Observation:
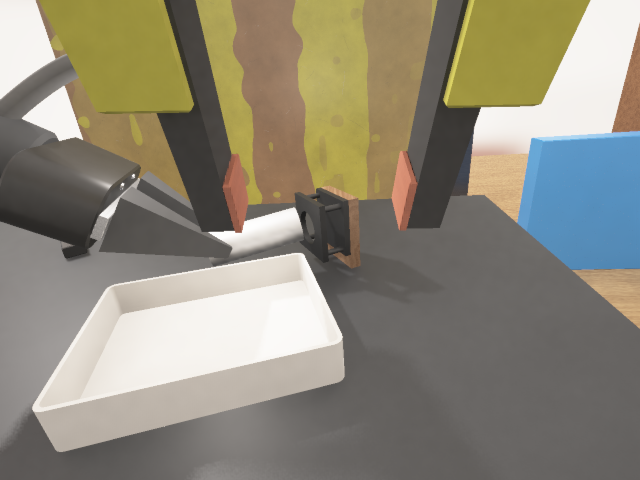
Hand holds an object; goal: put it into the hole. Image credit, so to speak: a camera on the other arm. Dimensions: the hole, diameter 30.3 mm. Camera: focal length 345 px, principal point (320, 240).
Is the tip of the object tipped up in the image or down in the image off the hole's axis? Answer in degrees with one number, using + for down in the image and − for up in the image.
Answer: -2
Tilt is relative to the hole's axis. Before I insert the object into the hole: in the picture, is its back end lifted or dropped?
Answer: Dropped
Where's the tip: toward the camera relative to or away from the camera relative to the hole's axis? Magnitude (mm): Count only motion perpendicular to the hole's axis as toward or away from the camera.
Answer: Can't tell exactly from this view: somewhere between 6.0 mm toward and 5.0 mm away. A closer look or another angle would help.
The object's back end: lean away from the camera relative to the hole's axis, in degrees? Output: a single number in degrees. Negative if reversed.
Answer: 13
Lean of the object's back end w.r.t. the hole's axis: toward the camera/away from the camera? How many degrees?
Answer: 13° away
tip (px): (298, 223)
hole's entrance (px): (307, 227)
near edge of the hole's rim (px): (313, 226)
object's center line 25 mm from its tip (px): (271, 231)
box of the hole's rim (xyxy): [300, 211, 314, 243]
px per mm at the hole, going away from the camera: 0.4
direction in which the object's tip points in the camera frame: [0.95, -0.28, 0.15]
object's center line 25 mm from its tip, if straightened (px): (272, 230)
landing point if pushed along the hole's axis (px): (306, 221)
